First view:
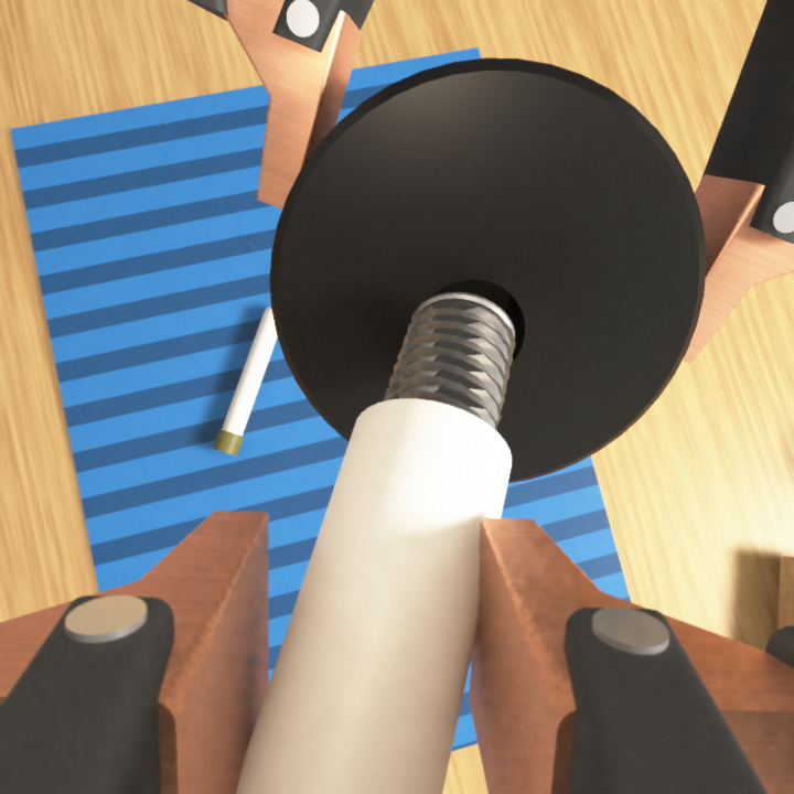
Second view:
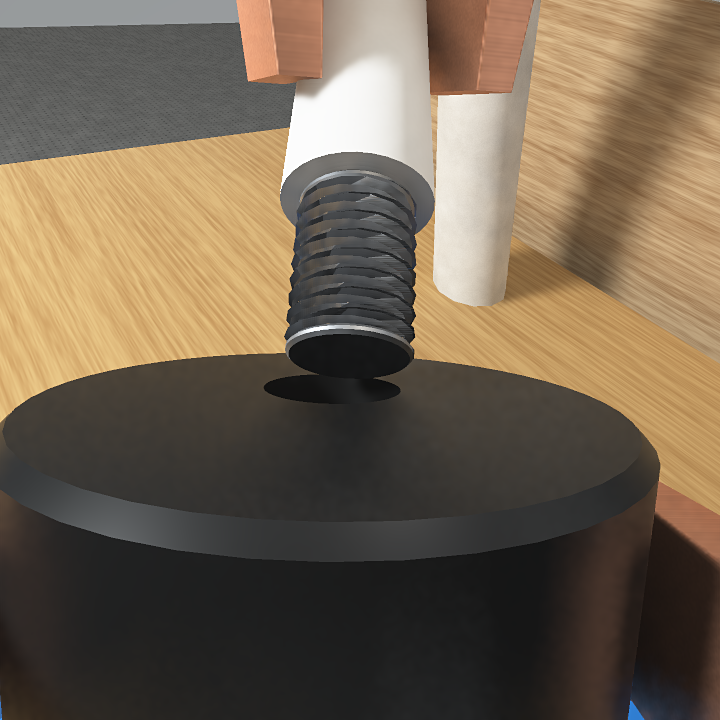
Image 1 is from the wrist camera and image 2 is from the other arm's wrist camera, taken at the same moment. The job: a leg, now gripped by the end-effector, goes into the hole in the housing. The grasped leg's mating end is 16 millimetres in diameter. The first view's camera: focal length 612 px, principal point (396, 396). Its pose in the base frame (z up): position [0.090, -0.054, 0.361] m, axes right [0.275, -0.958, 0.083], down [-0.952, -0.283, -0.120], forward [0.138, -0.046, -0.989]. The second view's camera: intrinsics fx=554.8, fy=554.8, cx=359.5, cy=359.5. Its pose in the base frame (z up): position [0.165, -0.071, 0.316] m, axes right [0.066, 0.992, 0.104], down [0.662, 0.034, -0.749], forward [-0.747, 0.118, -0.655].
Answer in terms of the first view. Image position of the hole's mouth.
(471, 332)
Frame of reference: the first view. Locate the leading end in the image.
(463, 329)
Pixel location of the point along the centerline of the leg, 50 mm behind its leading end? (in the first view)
(369, 676)
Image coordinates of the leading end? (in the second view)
(349, 358)
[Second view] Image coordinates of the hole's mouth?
(332, 387)
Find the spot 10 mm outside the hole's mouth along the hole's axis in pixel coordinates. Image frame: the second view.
(334, 305)
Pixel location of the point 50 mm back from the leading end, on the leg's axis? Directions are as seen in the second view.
(365, 52)
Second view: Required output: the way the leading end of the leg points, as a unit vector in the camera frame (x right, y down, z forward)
[-0.04, 0.93, -0.36]
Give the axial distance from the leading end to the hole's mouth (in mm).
3.8 mm
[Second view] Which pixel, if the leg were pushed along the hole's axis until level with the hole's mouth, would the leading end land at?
(348, 389)
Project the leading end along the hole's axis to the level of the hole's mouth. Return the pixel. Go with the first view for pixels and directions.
(462, 321)
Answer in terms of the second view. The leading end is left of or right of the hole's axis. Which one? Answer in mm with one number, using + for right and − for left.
1.9
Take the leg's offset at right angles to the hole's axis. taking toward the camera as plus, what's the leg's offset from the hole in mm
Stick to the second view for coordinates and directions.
+1.1 mm
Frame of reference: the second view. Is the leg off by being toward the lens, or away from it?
Toward the lens, 1.1 mm.
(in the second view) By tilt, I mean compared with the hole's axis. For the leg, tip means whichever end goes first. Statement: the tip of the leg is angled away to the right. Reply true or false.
false
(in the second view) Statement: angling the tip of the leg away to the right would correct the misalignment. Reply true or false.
true
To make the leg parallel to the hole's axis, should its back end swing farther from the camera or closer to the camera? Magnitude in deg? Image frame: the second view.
Closer, 31°
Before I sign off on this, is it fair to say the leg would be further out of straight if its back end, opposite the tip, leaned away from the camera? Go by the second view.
Yes
